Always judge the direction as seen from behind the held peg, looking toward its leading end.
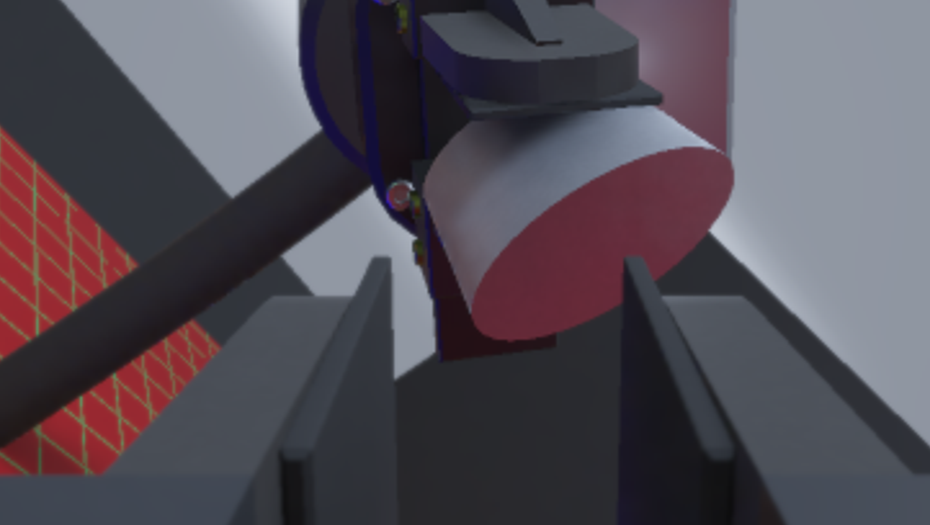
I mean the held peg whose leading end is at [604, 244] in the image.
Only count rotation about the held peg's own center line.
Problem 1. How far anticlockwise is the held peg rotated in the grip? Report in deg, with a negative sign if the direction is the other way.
-29
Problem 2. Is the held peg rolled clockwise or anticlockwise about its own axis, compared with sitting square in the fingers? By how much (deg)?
29 degrees clockwise
